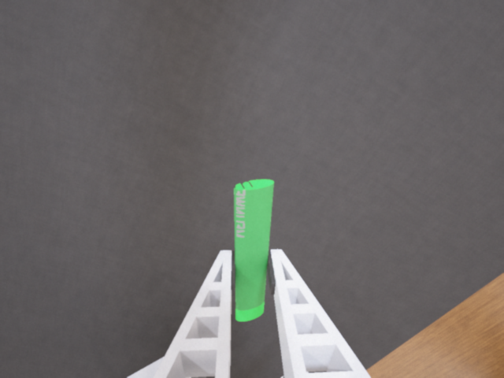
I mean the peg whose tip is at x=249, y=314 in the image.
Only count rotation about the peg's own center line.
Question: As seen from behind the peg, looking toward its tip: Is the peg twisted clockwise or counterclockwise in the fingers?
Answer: Counterclockwise
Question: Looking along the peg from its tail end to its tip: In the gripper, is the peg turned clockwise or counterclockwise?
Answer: Counterclockwise
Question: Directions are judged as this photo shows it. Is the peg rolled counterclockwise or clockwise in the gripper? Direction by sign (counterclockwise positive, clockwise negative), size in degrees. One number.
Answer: 16
